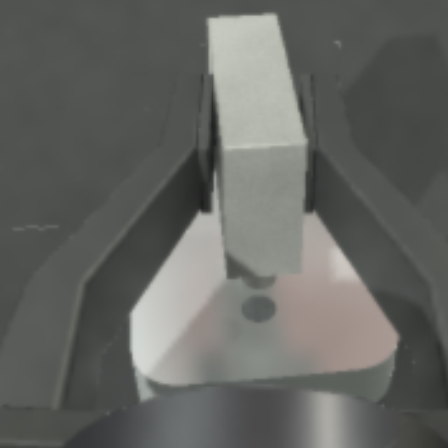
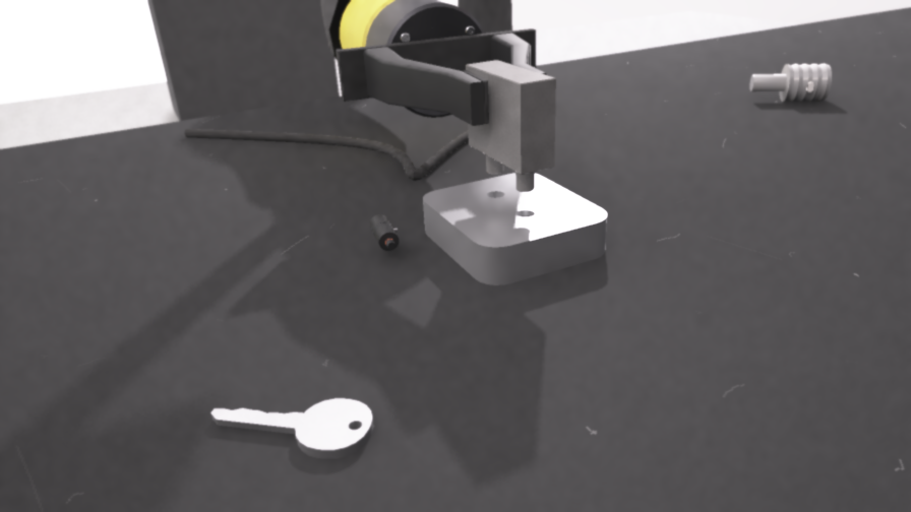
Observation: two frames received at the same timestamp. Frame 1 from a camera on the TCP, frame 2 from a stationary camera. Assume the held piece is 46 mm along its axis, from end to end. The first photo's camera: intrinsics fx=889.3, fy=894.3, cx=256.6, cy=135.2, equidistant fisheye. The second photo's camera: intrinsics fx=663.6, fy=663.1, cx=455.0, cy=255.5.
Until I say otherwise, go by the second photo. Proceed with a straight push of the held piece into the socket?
Yes. It's lined up and straight, so push it straight in.

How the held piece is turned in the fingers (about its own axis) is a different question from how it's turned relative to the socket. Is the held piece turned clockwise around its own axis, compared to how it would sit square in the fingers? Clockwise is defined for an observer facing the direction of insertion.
no

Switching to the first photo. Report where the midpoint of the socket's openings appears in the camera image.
(253, 267)

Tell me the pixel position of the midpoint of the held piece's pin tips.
(253, 237)

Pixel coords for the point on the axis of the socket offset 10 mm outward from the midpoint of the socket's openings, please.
(253, 238)

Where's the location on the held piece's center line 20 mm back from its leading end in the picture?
(252, 171)

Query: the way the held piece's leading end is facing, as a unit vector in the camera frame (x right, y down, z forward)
[0.00, 0.78, 0.63]

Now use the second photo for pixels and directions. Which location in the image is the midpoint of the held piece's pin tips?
(509, 180)

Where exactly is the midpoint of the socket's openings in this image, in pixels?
(510, 203)

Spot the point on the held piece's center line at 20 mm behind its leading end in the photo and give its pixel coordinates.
(508, 134)

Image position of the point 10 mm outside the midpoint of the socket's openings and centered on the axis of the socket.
(509, 181)

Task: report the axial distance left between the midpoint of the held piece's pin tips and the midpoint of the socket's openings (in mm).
10.6

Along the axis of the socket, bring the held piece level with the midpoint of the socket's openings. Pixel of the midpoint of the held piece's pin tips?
(509, 203)

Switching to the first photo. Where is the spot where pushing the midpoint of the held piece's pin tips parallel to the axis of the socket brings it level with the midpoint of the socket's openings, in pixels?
(253, 268)

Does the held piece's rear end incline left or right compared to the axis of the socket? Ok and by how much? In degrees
0°
